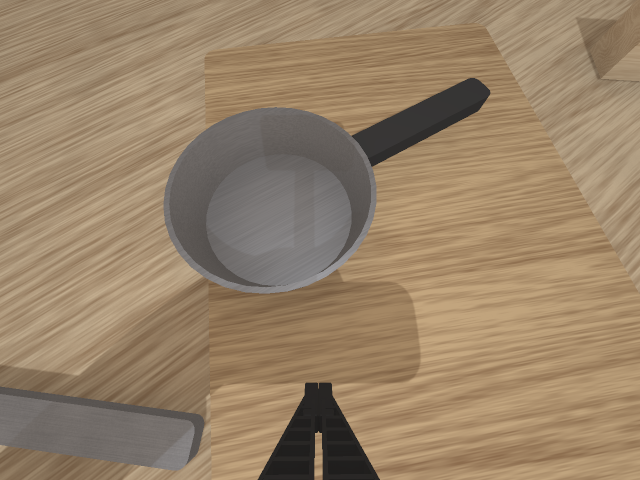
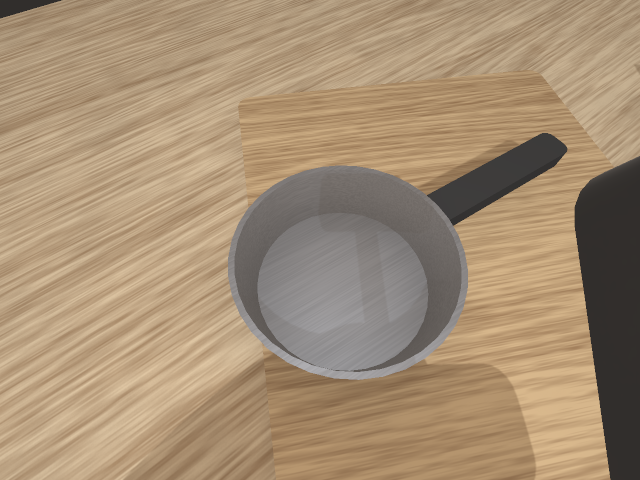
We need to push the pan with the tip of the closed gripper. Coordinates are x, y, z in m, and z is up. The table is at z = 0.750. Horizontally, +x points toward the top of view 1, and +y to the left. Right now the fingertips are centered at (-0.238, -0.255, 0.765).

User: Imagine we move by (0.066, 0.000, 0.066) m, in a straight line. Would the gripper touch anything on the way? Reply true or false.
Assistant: false
